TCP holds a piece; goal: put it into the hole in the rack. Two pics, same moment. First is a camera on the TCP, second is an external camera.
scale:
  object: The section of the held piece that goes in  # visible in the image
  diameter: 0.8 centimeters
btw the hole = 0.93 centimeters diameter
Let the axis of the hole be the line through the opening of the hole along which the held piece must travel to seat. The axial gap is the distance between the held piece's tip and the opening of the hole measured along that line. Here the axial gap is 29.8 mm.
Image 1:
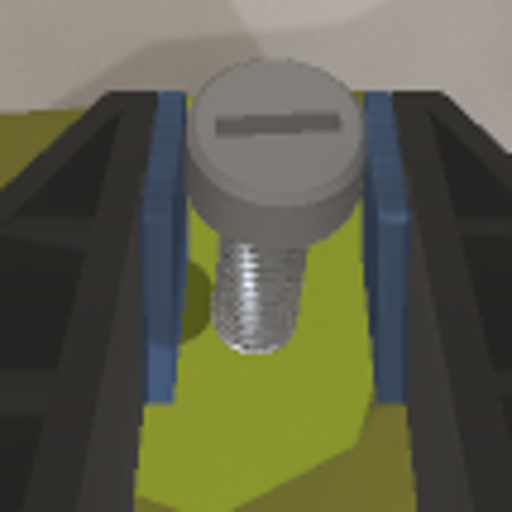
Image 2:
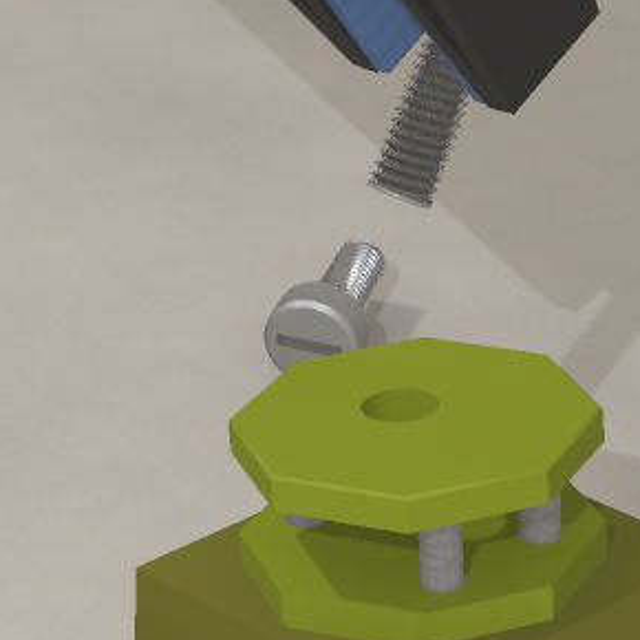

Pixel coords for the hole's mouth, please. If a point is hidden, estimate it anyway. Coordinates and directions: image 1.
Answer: (172, 300)
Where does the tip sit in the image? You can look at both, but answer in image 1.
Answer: (254, 319)
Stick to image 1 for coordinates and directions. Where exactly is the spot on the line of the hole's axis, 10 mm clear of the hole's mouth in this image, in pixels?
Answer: (171, 292)
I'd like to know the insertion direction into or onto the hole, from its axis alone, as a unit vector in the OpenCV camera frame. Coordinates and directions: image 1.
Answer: [-0.04, 0.33, 0.94]
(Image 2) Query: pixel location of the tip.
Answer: (399, 196)
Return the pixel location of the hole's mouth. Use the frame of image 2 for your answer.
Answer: (400, 405)
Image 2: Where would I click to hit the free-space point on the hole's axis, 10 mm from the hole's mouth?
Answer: (394, 328)
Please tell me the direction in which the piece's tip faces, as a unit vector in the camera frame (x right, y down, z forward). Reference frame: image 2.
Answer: [-0.36, 0.92, 0.18]
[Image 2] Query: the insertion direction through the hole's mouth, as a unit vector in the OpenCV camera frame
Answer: [0.03, 0.87, 0.48]
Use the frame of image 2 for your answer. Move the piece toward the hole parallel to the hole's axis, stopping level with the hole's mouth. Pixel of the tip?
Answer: (414, 436)
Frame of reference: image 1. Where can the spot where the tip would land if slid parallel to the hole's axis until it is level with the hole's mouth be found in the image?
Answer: (245, 339)
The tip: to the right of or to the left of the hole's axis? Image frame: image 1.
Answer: right
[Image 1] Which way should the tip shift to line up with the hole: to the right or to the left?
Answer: left
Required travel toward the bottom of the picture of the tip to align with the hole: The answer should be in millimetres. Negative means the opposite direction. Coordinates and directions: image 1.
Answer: -4
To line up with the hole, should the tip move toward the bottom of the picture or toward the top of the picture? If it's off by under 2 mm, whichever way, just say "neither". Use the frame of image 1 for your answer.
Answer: up
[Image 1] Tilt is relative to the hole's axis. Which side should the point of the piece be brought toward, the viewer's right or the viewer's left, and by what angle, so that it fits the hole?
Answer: The viewer's right, 2.3°
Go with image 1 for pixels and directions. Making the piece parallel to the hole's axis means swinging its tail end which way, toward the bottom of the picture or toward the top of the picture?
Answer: down
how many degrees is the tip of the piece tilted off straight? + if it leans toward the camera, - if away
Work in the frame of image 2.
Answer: +16.1°
